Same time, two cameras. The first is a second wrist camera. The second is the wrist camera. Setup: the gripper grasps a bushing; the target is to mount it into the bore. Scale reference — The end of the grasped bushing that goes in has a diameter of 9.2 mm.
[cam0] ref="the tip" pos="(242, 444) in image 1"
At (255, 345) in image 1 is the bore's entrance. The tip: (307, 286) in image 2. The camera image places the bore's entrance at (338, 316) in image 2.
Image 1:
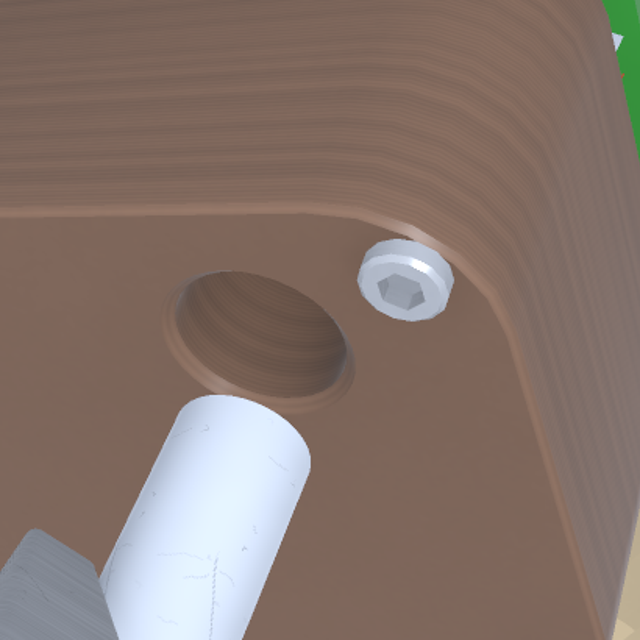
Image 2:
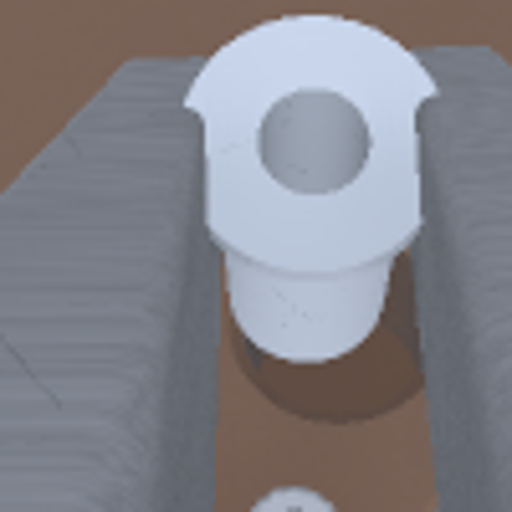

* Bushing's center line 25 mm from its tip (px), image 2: (312, 166)
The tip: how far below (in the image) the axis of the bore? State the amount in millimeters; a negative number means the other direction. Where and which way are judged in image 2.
0
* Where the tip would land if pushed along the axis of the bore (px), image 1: (277, 360)
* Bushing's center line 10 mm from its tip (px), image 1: (189, 565)
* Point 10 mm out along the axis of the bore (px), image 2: (338, 277)
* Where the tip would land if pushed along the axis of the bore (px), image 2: (308, 315)
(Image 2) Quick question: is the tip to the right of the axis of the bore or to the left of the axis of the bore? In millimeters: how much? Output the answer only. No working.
Left, 2 mm
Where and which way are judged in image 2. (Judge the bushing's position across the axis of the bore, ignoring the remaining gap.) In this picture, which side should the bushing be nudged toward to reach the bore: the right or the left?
It should be nudged toward the right.
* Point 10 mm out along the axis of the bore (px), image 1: (207, 457)
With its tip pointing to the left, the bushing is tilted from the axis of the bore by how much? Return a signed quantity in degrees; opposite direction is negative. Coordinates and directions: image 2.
+1
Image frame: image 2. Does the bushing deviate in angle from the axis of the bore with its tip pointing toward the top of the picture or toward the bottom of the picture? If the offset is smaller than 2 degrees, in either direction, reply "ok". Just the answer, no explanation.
ok
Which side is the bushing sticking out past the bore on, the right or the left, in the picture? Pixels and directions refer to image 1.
right
